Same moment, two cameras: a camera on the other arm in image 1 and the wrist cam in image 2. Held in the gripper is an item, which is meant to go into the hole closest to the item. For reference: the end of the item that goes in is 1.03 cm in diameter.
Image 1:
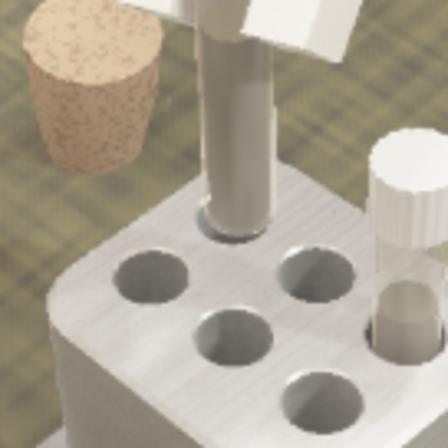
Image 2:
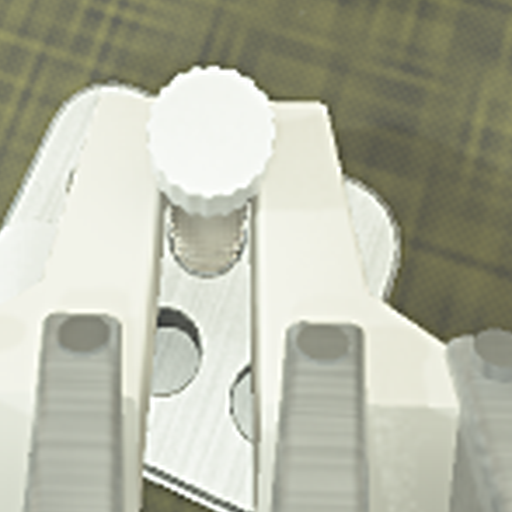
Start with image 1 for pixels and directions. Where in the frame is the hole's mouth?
(233, 335)

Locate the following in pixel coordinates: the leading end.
(240, 214)

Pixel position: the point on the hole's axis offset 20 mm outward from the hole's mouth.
(230, 245)

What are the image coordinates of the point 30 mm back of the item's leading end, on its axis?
(235, 56)

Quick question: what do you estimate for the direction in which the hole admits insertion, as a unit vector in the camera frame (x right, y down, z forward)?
[0.12, 0.69, 0.71]

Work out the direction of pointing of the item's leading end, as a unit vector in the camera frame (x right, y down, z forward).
[0.12, 0.69, 0.71]

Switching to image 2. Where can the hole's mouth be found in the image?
(207, 235)

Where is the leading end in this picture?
(207, 235)

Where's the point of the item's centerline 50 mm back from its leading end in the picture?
(210, 162)

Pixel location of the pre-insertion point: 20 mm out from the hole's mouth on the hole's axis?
(208, 214)

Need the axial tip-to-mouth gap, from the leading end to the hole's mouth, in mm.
23.3 mm

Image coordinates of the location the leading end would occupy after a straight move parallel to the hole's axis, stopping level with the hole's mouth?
(206, 258)

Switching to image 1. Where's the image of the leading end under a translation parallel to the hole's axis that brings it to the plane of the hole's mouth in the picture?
(243, 320)

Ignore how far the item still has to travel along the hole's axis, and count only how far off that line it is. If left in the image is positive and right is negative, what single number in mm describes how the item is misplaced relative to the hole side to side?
-1.6 mm

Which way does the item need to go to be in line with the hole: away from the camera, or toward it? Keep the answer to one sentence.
It needs to go toward the camera.

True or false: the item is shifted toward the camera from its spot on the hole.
False

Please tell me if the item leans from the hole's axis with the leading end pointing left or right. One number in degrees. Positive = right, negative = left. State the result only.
0
